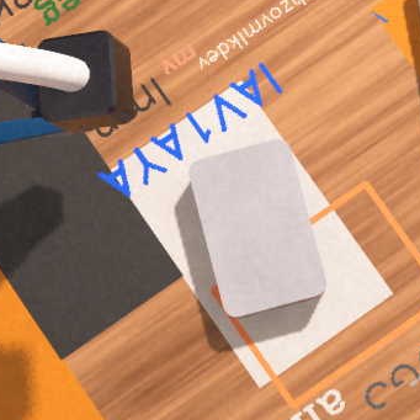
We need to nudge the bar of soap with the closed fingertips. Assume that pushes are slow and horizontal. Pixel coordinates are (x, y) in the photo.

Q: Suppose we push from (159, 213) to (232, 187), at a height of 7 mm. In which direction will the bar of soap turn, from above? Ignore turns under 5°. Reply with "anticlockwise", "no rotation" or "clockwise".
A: clockwise
